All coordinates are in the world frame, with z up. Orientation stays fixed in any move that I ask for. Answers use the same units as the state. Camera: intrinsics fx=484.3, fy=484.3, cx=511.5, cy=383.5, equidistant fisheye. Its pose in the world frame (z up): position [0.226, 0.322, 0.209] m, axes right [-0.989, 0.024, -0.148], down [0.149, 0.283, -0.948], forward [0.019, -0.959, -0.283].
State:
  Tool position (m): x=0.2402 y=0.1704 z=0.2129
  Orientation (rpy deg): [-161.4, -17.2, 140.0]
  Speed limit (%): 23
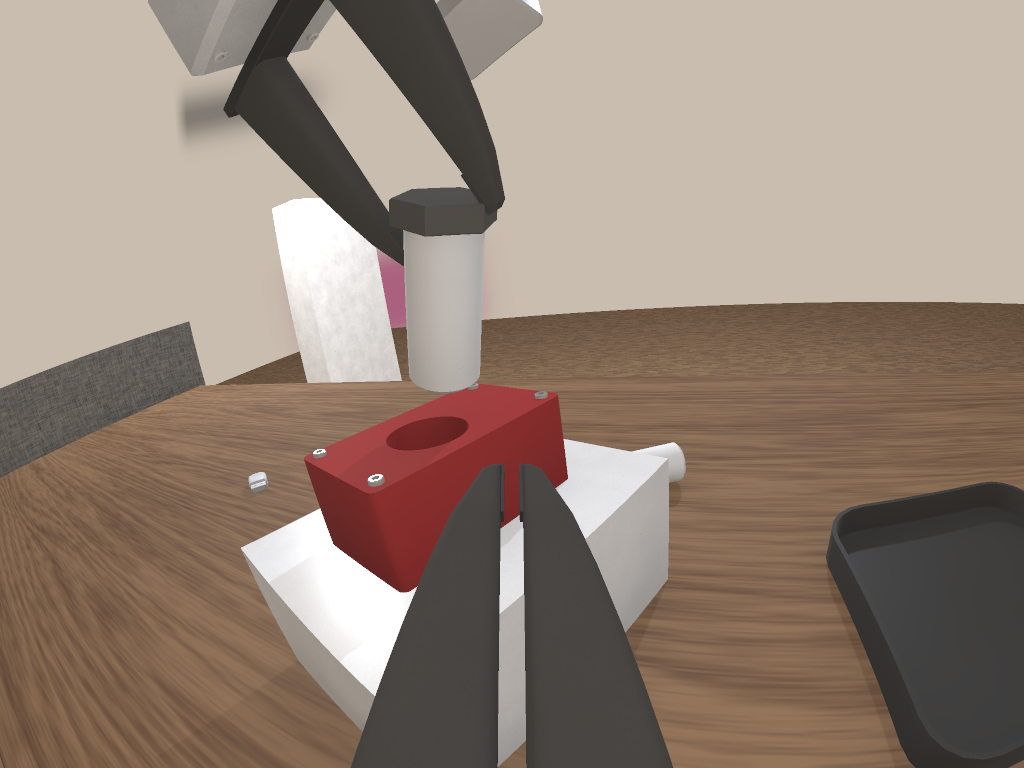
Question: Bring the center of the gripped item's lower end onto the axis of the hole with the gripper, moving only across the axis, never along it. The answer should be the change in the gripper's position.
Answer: x=0.0086 y=0.0089 z=0.0000
